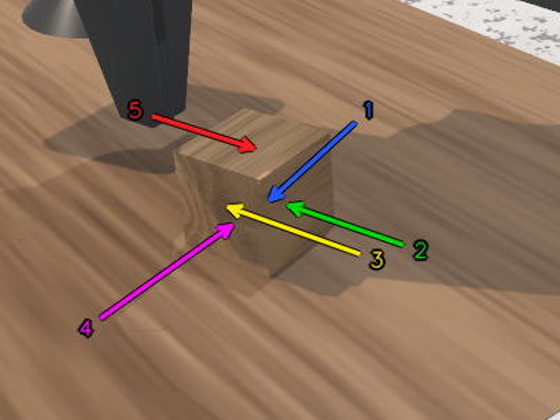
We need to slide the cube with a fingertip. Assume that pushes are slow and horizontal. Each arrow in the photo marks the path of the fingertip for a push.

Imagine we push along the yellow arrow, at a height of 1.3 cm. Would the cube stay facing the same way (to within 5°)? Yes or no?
No
